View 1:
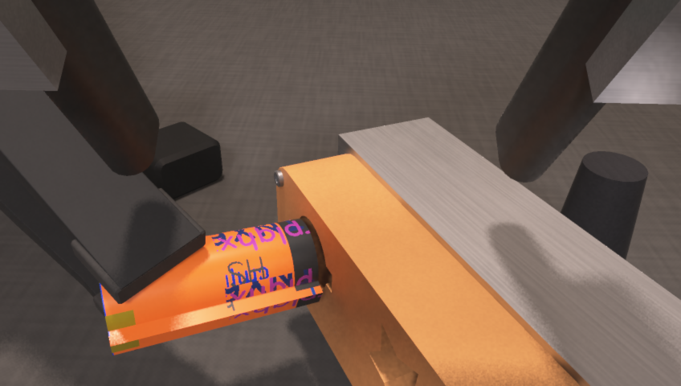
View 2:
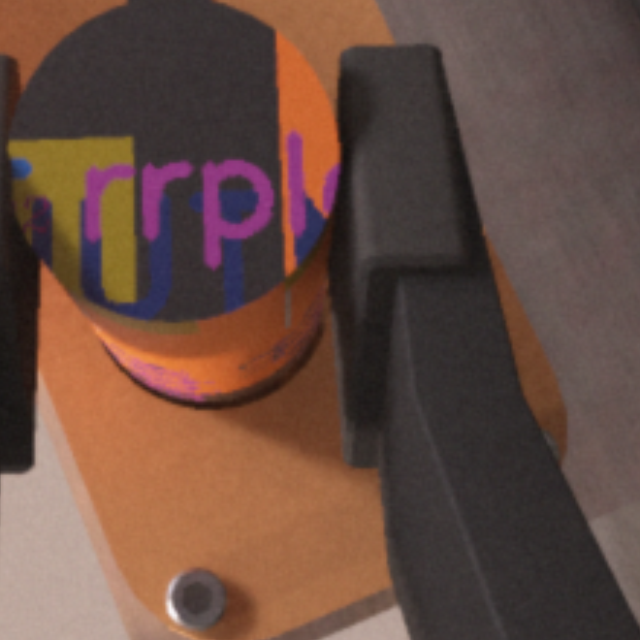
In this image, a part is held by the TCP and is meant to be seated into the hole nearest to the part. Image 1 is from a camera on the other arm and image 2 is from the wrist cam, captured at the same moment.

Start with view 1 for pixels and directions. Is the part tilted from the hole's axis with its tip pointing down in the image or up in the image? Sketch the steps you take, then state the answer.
Tip at [304, 254]
50 mm back along its center line: [124, 294]
If it were straight, that would be at [126, 303]
The difference has a component of 9.1 px up in the image
At about 3.85 px/mm, that's 9.1 / 3.85 = 2.4 mm
Its rear end leans asin(2.4 / 50) = 3° that way, so its tip points down in the image
So: Down
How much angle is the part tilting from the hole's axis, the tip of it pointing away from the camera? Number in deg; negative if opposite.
1
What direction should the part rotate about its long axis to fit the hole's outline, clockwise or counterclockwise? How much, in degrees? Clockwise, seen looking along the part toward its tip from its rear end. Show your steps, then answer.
Across its tip, its midline runs from [291, 220] to [318, 291]
Matched to the hole, that would run from [289, 231] to [320, 281]
So it's rolled about 22° clockwise
So: 22° counterclockwise
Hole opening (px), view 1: [311, 252]
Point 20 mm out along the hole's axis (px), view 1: [246, 270]
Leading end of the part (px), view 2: [207, 281]
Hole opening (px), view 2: [209, 286]
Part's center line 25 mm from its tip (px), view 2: [194, 234]
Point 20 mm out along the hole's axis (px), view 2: [210, 243]
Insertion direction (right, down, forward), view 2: [0.04, 0.32, 0.95]
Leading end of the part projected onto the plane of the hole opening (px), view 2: [207, 285]
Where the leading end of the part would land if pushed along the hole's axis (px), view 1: [311, 252]
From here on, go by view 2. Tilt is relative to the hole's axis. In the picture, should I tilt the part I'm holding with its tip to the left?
Yes
